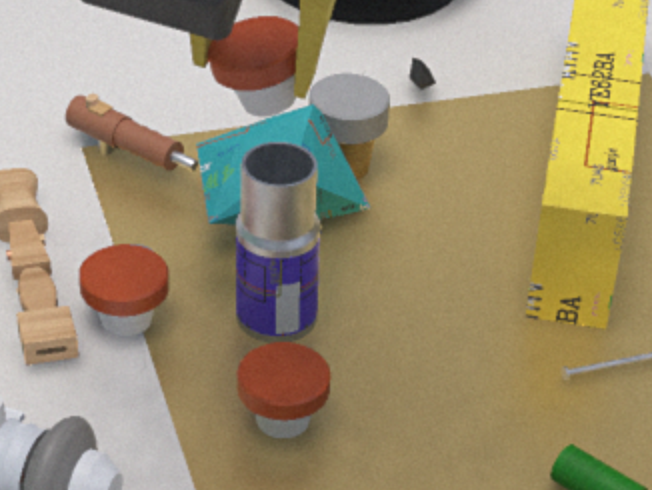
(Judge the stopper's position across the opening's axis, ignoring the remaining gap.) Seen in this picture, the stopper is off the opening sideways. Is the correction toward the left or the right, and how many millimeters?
Toward the right, 3.8 mm

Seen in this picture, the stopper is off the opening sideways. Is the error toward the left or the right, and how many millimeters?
Toward the left, 3.8 mm

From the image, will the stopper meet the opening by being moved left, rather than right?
No

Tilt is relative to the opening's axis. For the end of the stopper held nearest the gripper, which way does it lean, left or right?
left

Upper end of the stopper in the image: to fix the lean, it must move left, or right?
right

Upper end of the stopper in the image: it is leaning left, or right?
left
